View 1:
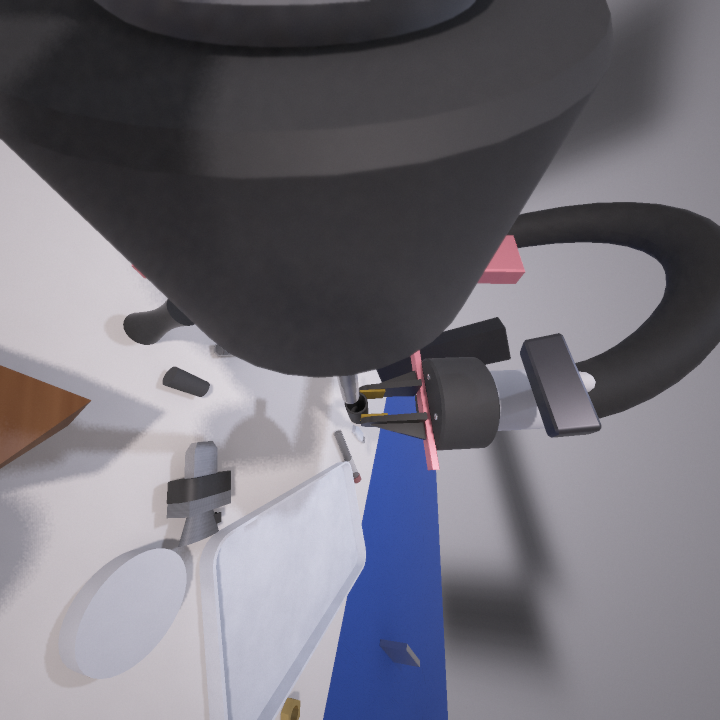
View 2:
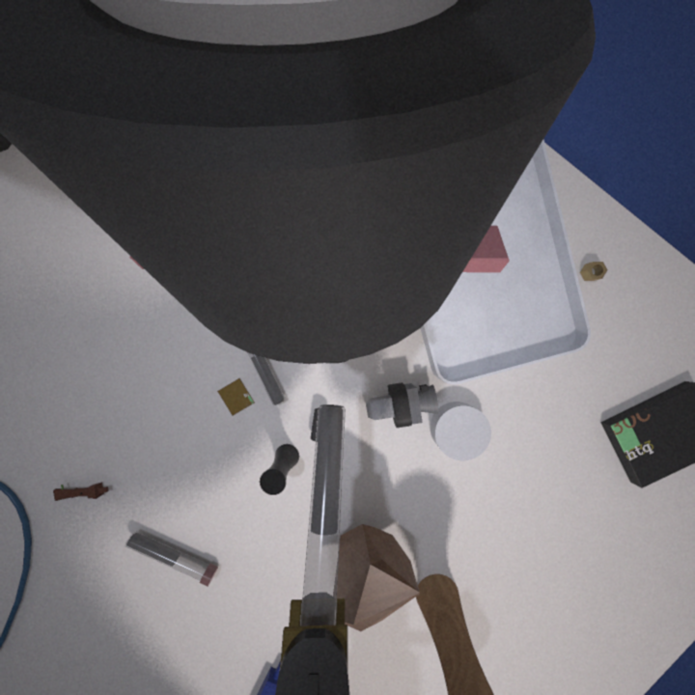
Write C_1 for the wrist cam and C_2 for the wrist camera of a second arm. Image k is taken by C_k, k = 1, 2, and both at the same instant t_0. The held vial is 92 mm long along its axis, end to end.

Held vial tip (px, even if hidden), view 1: (350, 396)
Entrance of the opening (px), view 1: (356, 402)
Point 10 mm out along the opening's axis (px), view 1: (355, 399)
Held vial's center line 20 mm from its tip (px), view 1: (349, 386)
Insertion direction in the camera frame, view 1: [0.04, 0.42, 0.91]
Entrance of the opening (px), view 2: (331, 358)
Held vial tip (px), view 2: (332, 406)
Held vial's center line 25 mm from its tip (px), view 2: (328, 462)
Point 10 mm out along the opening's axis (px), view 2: (330, 377)
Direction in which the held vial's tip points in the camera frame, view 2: [0.04, -0.93, 0.37]
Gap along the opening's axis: 23.9 mm
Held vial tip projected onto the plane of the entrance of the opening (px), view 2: (333, 359)
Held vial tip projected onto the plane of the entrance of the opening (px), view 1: (352, 404)
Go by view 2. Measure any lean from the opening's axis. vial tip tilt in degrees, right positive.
2
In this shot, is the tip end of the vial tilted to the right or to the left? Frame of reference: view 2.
It's tilted to the right.
